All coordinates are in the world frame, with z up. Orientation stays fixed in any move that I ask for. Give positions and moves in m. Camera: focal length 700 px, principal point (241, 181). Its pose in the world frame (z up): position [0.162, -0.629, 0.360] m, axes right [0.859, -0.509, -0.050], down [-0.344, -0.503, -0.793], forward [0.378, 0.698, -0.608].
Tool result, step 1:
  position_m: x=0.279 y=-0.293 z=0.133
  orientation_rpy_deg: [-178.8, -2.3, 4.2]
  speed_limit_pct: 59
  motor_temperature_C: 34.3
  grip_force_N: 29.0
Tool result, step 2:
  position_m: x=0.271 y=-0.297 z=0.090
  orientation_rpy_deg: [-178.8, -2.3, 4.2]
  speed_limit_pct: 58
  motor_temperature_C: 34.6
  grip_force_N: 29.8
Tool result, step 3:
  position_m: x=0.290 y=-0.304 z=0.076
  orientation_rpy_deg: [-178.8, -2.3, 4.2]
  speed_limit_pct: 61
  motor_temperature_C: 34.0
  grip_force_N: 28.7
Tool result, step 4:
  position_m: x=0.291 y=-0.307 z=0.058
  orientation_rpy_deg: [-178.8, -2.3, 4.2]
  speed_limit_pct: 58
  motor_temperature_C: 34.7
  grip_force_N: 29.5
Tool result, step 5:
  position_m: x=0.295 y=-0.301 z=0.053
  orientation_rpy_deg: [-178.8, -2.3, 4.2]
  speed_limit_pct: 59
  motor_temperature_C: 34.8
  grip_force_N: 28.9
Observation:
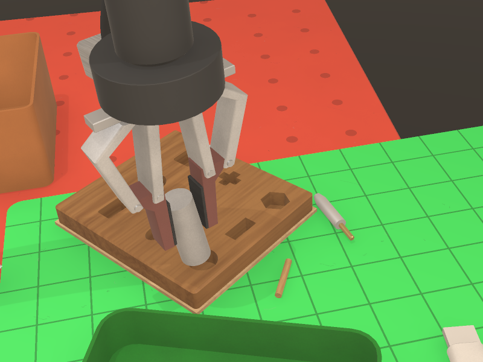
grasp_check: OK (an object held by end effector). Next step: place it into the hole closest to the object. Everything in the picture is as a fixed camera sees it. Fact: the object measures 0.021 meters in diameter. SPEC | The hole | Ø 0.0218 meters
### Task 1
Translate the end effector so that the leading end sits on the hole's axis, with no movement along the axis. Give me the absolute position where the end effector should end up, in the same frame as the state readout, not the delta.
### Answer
x=0.300 y=-0.300 z=0.053
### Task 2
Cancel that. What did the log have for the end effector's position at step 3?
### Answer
x=0.290 y=-0.304 z=0.076
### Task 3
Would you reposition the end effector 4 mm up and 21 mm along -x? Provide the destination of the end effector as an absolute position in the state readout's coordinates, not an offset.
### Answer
x=0.274 y=-0.301 z=0.057
